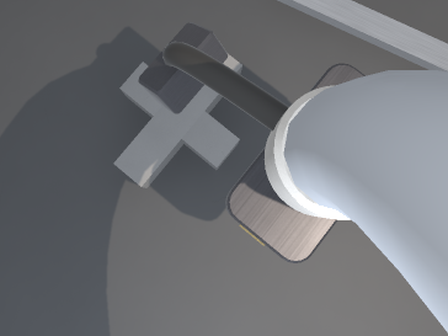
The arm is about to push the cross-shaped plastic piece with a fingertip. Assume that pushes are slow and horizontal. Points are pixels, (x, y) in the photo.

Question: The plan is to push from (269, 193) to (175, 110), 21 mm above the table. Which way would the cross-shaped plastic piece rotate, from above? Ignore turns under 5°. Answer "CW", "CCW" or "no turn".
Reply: no turn
